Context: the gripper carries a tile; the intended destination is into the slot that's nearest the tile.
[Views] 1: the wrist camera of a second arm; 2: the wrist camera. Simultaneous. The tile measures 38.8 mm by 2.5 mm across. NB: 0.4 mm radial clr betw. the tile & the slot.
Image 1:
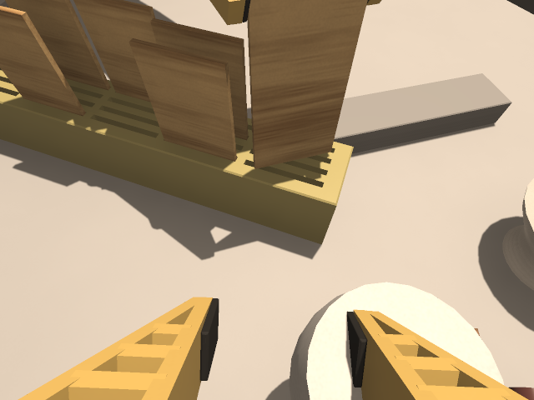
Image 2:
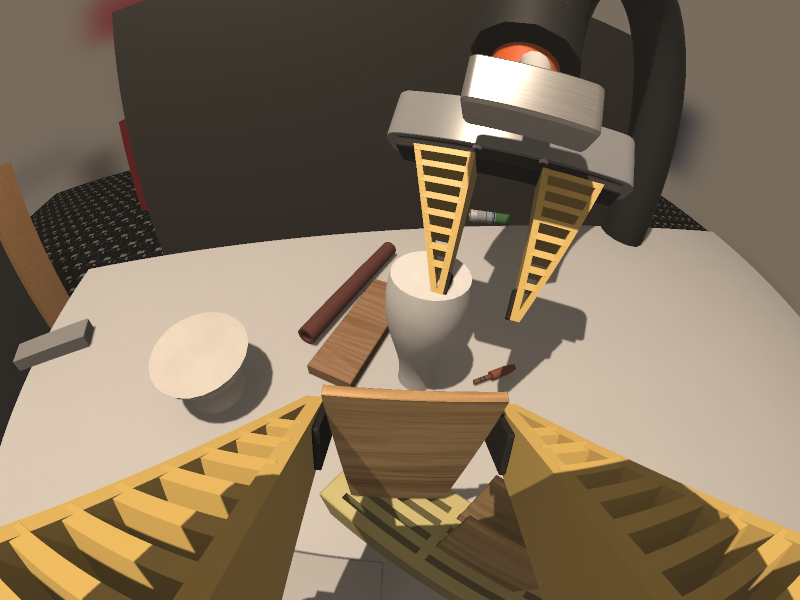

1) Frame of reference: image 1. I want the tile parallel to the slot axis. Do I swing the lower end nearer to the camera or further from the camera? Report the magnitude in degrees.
2.2° further
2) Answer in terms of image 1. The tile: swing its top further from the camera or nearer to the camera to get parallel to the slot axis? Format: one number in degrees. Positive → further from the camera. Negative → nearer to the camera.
-2.2
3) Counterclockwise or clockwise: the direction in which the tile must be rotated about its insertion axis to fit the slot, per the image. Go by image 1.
clockwise
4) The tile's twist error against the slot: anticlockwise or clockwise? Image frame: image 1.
The twist error is anticlockwise.
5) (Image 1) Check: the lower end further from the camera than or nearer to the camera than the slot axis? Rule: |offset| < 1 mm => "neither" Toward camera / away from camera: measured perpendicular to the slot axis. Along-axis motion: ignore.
neither
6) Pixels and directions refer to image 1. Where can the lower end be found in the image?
[292, 158]
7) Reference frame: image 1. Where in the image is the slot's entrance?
[288, 161]
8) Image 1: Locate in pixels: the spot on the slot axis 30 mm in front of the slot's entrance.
[293, 115]
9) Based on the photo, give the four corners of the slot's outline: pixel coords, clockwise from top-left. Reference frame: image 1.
[251, 148], [327, 170], [326, 175], [249, 153]
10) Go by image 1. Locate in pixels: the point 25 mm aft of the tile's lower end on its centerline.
[297, 118]
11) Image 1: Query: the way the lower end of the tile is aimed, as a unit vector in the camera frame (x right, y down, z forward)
[-0.01, 0.57, 0.82]
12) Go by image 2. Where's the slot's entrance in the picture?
[402, 498]
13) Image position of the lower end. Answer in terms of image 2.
[397, 495]
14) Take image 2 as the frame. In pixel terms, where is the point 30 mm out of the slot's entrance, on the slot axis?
[407, 476]
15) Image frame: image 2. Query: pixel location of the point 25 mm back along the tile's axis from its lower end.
[400, 479]
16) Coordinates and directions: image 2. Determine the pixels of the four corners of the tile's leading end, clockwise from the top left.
[351, 489], [443, 493], [443, 498], [351, 495]
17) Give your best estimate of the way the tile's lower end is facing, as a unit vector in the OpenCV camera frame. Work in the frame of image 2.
[-0.05, 0.72, 0.69]
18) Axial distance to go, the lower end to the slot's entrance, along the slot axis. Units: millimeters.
2.2 mm
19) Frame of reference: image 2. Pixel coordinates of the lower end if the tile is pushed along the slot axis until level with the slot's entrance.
[397, 496]
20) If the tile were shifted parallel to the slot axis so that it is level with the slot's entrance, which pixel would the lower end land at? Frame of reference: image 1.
[292, 161]
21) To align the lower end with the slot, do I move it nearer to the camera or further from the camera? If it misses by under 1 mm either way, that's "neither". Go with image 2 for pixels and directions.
neither
